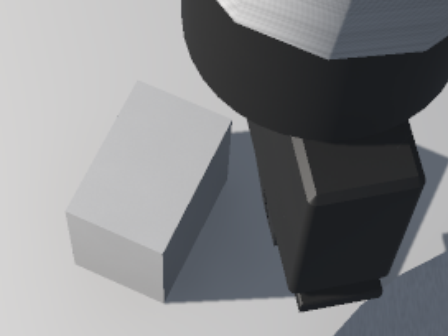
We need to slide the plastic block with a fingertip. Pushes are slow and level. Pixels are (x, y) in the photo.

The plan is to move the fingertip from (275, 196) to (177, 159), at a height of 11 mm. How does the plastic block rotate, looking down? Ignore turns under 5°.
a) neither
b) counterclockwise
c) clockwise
b
